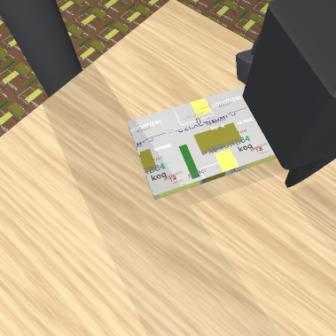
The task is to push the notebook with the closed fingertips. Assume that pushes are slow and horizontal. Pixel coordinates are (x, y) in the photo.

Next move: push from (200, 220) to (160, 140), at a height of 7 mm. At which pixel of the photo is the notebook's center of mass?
(204, 138)

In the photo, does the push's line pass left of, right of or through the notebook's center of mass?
Left of it

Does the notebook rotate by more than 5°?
Yes.
